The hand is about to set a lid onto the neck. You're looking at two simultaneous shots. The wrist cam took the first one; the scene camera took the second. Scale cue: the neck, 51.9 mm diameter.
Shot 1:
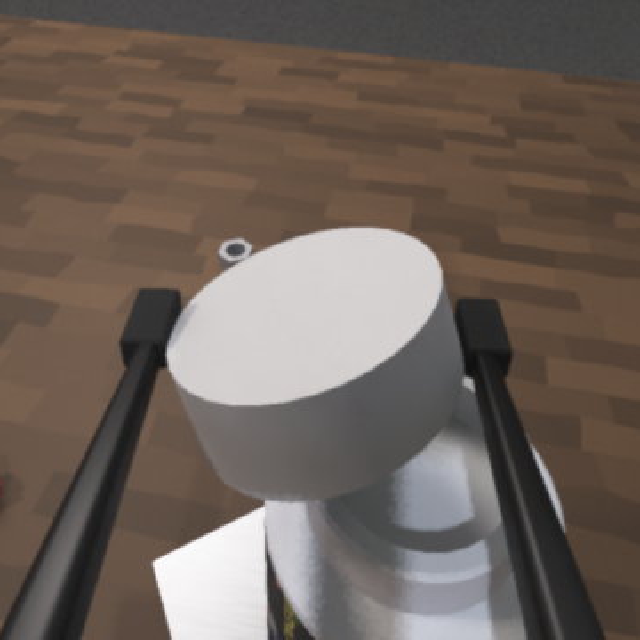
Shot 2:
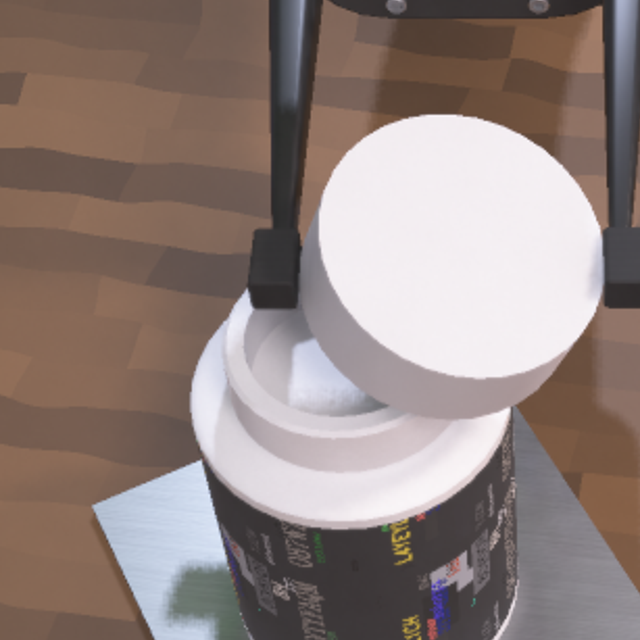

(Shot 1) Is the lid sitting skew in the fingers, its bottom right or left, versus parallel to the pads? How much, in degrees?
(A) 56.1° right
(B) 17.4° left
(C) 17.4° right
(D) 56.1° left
C
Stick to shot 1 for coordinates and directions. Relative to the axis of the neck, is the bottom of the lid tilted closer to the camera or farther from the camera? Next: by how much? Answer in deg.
10.1° closer
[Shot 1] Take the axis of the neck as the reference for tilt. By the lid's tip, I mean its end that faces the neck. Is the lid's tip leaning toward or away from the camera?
It's leaning toward the camera.
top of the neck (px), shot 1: (420, 448)
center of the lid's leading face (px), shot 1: (330, 382)
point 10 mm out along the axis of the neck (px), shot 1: (425, 420)
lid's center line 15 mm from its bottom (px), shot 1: (311, 324)
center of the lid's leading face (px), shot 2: (438, 289)
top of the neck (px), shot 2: (344, 335)
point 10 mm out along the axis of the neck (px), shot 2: (340, 305)
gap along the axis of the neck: 18 mm
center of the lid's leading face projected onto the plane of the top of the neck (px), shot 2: (442, 344)
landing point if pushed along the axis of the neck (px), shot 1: (328, 435)
